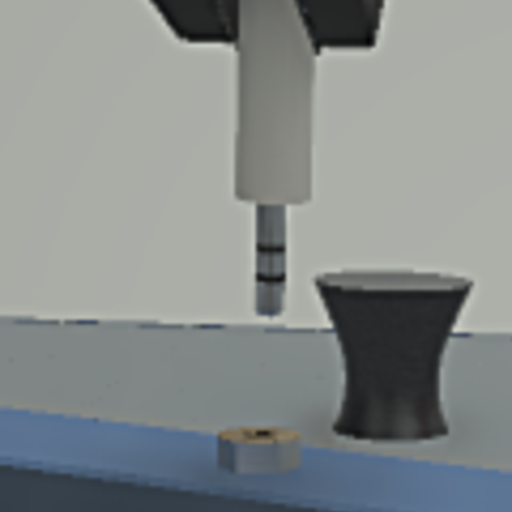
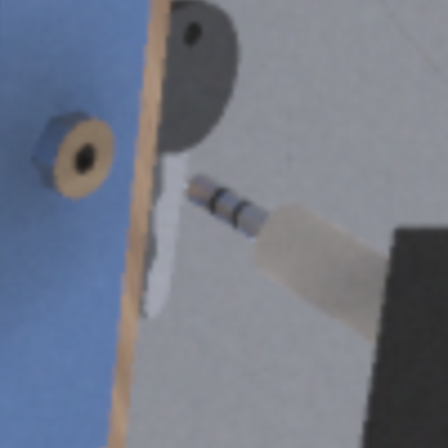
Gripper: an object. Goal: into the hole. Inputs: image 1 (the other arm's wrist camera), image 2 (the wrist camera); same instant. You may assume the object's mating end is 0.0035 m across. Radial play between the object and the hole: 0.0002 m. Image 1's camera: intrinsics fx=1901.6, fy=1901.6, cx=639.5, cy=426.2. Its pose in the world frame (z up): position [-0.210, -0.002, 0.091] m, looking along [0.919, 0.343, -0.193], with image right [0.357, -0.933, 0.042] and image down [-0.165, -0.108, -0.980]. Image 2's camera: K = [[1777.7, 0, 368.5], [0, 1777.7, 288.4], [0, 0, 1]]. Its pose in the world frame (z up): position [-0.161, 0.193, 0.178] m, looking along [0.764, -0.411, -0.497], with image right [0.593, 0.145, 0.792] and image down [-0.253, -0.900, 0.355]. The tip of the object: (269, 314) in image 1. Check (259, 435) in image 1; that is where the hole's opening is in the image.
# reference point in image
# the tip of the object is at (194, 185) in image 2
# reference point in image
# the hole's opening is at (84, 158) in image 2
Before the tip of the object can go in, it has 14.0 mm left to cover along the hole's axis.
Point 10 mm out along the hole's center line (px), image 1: (260, 351)
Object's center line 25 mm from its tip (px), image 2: (354, 283)
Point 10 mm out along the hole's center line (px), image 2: (148, 187)
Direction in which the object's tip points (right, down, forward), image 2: [-0.73, -0.44, 0.52]
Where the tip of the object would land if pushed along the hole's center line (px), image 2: (105, 146)
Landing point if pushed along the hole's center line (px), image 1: (268, 429)
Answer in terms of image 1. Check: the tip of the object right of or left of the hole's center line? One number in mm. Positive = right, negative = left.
+1.0
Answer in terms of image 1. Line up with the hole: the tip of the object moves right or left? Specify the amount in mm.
Left, 1.0 mm
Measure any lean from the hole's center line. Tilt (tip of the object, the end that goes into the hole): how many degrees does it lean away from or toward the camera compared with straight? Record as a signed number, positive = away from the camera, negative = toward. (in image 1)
6°
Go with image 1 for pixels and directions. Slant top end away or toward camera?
away
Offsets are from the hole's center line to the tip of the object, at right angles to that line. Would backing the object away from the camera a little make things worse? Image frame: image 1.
Yes
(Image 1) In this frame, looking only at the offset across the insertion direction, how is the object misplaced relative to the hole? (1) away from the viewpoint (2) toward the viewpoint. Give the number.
1
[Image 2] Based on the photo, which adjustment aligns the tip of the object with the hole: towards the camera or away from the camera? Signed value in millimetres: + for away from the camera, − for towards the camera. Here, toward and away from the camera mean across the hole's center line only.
-2.5
